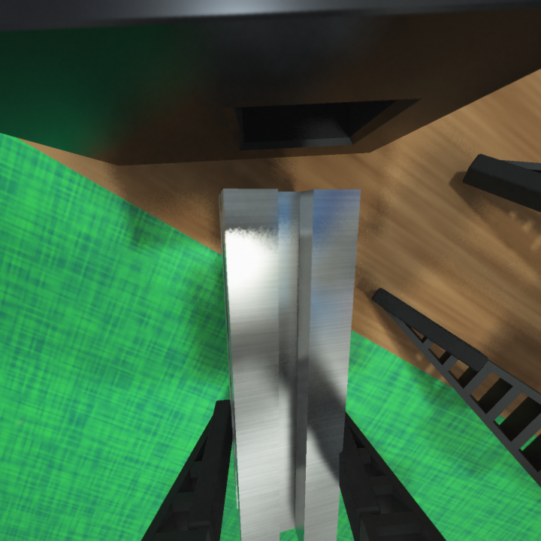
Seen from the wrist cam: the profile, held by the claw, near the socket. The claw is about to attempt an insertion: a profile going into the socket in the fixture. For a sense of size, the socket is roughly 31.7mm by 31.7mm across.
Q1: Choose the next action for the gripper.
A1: Swing the profile's tail end 2° right, pivoting on its tip. Turn it 11° counterclockwise, as seen from its tail end. Shift the profile 7.5 mm right and 1.6 mm towards the camera. Then slide it straight in.

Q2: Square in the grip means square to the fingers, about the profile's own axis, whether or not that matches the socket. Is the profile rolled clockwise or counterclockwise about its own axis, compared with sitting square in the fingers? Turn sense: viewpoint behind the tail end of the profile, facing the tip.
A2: Clockwise

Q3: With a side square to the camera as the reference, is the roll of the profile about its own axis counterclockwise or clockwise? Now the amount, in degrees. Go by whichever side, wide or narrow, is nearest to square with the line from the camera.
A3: Clockwise, 15°
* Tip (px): x=278, y=193
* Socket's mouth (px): x=305, y=131
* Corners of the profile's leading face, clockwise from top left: x=223, y=188, x=360, y=189, x=310, y=195, x=218, y=195
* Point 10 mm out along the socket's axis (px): x=306, y=175
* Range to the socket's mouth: 7.1 cm
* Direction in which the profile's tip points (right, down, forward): [-0.01, -0.97, -0.24]
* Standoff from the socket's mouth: 13.8 mm
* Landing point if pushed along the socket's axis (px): x=275, y=135
